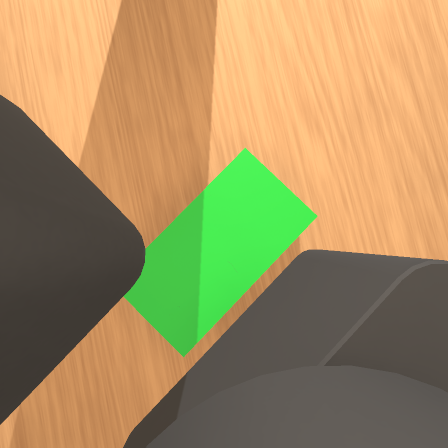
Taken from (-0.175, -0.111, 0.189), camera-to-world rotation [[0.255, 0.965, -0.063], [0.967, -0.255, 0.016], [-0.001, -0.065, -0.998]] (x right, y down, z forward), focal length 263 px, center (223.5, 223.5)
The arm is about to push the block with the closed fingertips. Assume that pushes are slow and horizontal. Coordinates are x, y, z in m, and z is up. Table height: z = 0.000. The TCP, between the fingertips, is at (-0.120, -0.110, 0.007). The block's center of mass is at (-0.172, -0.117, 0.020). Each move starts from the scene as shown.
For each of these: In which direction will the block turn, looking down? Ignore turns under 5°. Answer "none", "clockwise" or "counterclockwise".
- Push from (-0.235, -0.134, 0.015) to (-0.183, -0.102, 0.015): clockwise
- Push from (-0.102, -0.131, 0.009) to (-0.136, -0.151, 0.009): clockwise
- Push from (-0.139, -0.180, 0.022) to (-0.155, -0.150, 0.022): none
